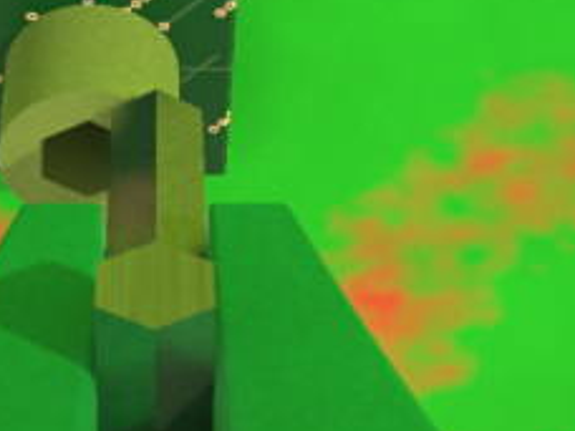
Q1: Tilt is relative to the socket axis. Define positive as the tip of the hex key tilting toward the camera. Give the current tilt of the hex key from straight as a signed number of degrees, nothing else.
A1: -9
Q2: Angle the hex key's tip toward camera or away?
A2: toward
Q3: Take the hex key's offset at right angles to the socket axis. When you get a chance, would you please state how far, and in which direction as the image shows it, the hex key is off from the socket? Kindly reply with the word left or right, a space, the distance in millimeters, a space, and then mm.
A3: right 6 mm
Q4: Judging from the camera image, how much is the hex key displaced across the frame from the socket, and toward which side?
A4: 6 mm toward the right
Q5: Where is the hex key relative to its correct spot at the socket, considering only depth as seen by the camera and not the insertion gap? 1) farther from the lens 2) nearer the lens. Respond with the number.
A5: 2
